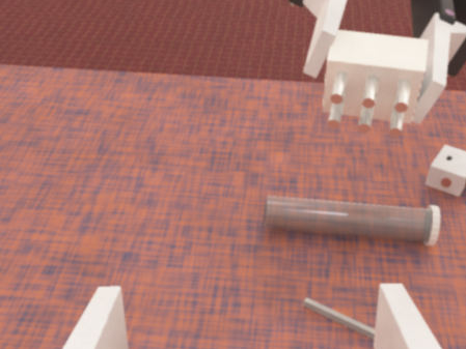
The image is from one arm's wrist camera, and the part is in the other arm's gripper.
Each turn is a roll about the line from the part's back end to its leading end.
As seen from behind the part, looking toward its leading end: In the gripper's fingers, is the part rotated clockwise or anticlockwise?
Clockwise
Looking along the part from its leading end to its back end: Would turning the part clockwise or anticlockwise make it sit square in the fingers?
Clockwise
